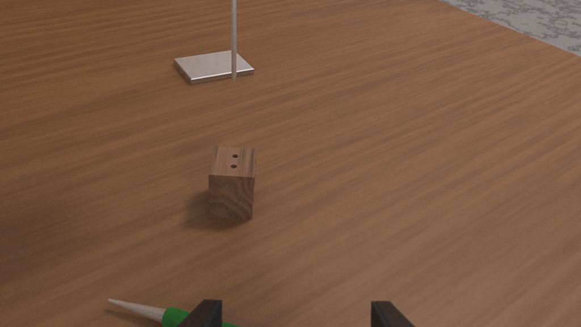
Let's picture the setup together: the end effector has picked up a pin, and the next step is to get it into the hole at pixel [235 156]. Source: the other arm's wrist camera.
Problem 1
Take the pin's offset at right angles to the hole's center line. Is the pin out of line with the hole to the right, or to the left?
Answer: left
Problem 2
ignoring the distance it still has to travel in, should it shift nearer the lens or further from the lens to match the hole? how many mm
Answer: nearer the lens, 6.8 mm
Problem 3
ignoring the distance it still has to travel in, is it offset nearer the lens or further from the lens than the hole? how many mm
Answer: further from the lens, 6.8 mm
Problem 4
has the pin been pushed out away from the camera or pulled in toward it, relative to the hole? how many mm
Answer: pushed out away from the camera, 6.8 mm
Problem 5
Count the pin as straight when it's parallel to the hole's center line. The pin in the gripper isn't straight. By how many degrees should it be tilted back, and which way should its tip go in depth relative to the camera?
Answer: 6°, tip away from the camera
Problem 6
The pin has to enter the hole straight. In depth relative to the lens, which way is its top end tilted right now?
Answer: Away from the lens
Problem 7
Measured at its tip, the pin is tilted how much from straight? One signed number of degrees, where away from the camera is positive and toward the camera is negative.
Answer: -6°
